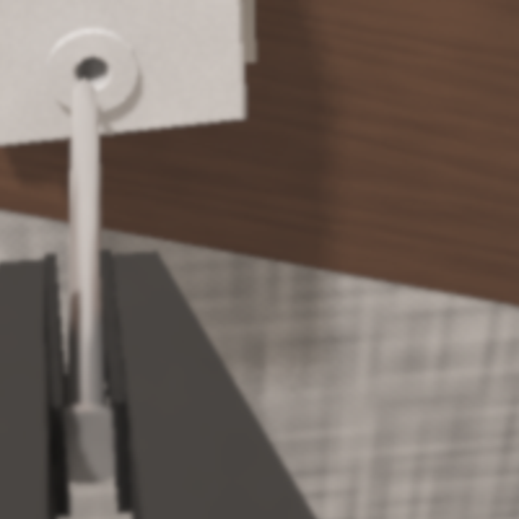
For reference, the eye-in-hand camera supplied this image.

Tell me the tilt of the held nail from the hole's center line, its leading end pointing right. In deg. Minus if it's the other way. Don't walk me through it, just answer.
2
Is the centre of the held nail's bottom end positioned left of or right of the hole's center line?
Left
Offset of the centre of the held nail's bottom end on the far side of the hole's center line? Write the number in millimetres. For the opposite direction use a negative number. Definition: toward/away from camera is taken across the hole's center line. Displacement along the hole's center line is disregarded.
-0.7
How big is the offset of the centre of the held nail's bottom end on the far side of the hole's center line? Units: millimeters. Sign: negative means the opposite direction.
-0.7
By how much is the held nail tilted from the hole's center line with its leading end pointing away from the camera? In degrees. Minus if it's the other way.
5
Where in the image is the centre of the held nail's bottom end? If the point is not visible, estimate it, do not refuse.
x=84, y=79
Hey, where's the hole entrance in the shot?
x=92, y=73
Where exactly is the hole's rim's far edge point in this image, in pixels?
x=93, y=88
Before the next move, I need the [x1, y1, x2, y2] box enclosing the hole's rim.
[75, 58, 108, 88]
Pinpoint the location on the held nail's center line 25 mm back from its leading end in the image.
x=85, y=156
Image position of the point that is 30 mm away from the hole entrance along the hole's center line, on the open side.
x=104, y=183
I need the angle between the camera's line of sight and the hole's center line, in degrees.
28
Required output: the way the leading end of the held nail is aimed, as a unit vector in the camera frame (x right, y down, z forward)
[-0.01, -0.42, 0.91]
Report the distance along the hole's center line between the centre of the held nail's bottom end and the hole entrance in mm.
2.8 mm
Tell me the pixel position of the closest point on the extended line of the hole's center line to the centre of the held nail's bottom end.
x=93, y=82
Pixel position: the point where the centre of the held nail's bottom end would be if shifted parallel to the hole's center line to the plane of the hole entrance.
x=83, y=70
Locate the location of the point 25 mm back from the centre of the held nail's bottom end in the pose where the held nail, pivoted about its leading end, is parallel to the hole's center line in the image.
x=93, y=170
